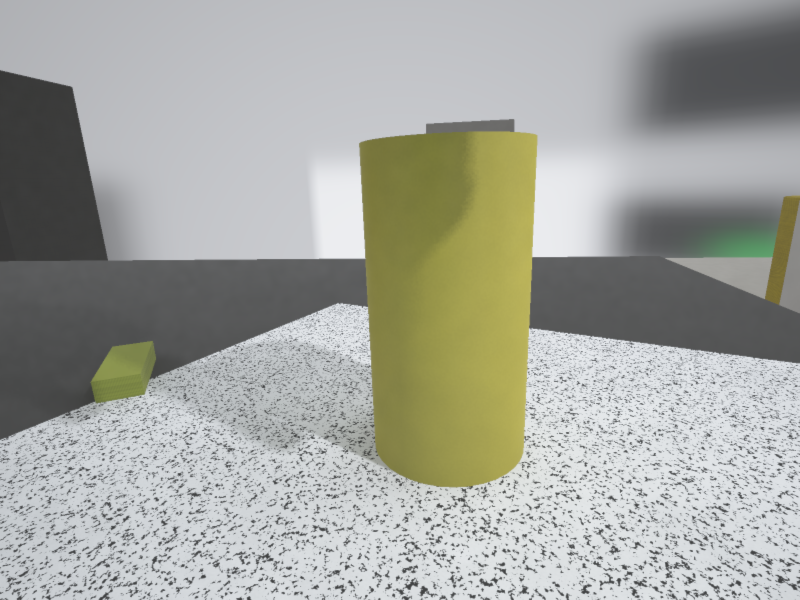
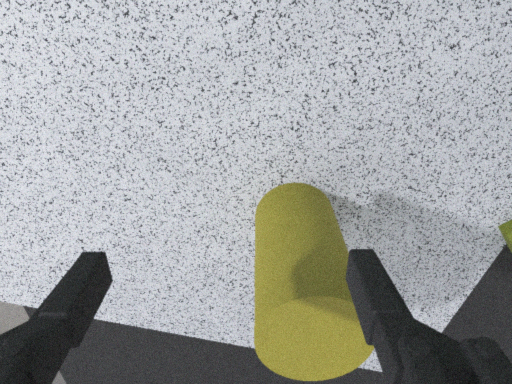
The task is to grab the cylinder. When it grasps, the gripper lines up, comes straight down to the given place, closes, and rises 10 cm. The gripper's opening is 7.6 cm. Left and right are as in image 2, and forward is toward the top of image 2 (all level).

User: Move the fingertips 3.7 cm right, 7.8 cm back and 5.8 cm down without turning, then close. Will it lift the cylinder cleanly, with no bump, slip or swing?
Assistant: Yes.

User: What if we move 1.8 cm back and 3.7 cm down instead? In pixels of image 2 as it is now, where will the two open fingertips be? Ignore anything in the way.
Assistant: (147, 243) and (323, 241)

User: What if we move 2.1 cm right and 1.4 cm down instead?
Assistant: (183, 241) and (397, 239)
